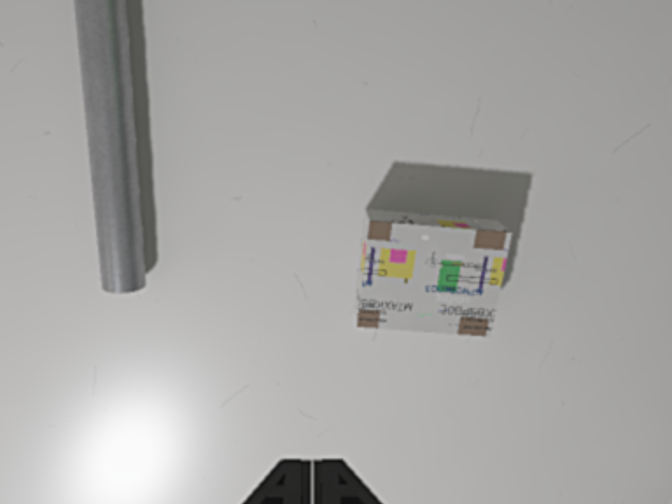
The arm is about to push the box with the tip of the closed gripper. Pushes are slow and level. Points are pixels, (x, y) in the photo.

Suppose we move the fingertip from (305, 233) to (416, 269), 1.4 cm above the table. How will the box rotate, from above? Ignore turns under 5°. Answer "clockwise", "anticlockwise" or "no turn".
no turn
